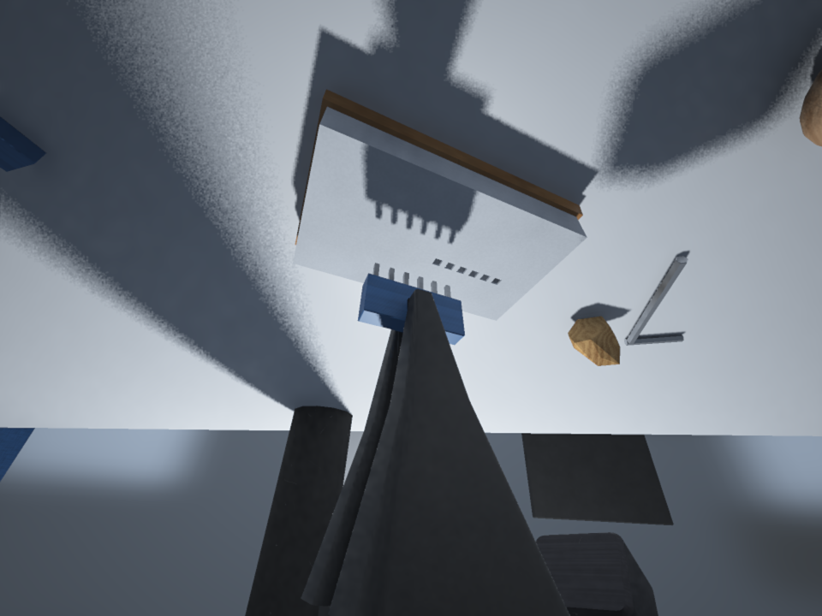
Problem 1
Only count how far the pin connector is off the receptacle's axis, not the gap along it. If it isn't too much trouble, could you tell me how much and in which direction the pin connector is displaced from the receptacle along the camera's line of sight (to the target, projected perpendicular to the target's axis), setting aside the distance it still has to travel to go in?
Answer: 11 mm toward the camera
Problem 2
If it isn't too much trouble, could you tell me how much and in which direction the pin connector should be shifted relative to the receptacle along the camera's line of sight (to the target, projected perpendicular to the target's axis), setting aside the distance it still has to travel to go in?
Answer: 11 mm away from the camera
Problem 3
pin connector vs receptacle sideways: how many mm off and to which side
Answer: 19 mm, left
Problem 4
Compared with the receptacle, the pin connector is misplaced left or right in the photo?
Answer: Left
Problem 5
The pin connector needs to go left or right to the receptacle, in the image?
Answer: Right
